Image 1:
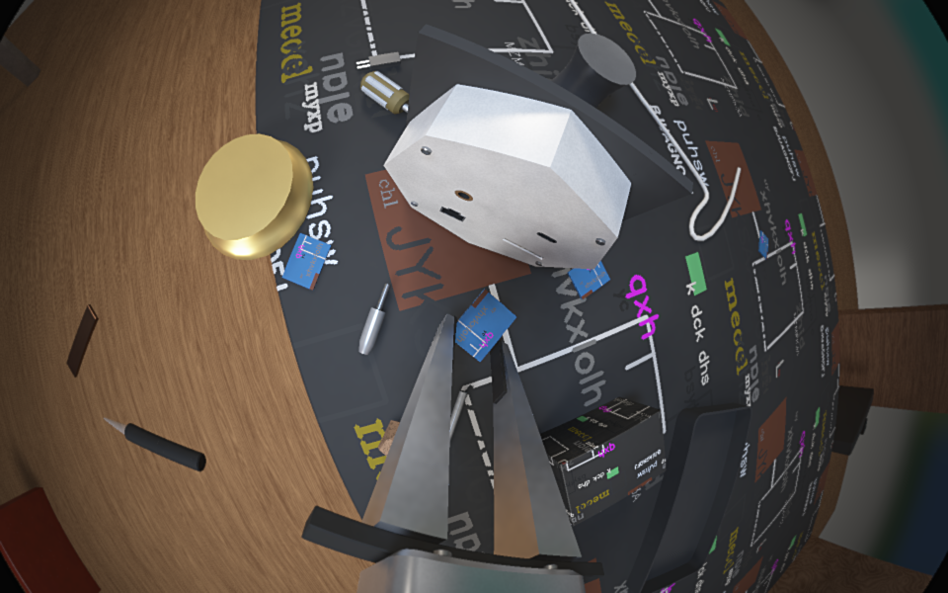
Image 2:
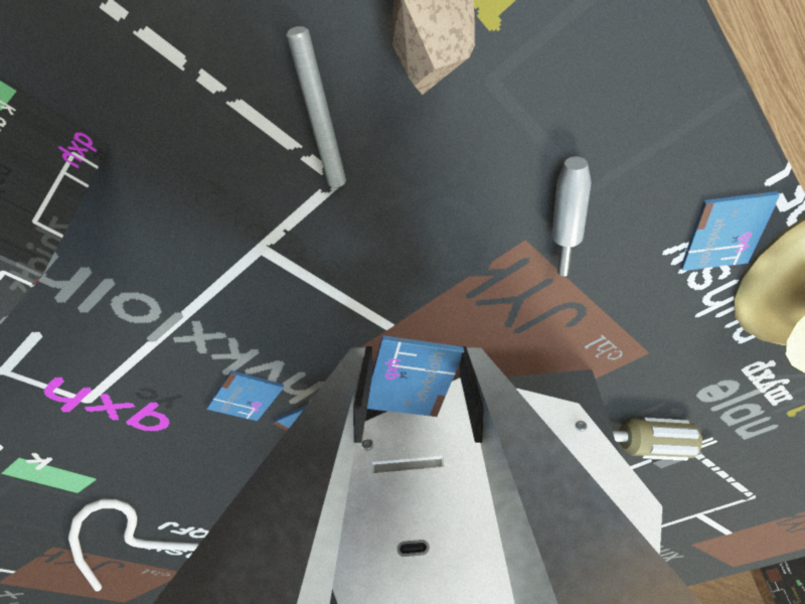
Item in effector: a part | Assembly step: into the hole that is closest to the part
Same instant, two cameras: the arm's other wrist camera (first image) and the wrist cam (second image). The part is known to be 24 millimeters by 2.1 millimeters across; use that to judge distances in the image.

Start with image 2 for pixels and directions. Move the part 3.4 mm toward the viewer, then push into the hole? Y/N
No. Swing the part's rear end 17 degrees to the left and 4 degrees toward the viewer, pivoting on its leading end. Twist it 3 degrees anticlockwise, as seen from its rear end. Then make that move, and push it straight in.
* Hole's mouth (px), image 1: (524, 249)
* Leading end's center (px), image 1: (500, 302)
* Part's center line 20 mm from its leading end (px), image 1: (477, 331)
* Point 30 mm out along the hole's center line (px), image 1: (504, 298)
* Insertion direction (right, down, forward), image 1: [0.38, -0.91, 0.14]
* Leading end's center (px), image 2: (400, 410)
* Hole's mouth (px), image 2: (407, 464)
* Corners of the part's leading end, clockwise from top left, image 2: (364, 403), (436, 412), (437, 417), (364, 408)
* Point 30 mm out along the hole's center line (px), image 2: (401, 423)
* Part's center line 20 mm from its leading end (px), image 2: (414, 370)
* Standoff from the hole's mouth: 32.4 mm
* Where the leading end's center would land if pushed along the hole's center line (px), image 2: (407, 455)
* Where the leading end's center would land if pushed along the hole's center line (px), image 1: (521, 250)
